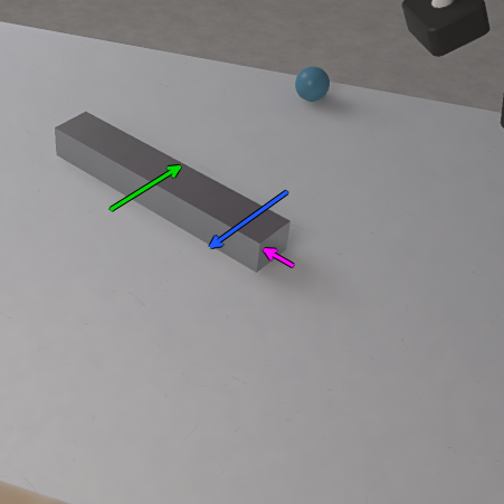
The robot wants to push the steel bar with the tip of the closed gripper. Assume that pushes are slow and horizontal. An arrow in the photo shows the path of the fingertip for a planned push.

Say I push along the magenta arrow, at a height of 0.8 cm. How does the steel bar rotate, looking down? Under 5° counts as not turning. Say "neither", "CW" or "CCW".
neither

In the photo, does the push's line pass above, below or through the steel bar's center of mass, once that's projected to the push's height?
Through it

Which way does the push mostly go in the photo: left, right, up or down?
left
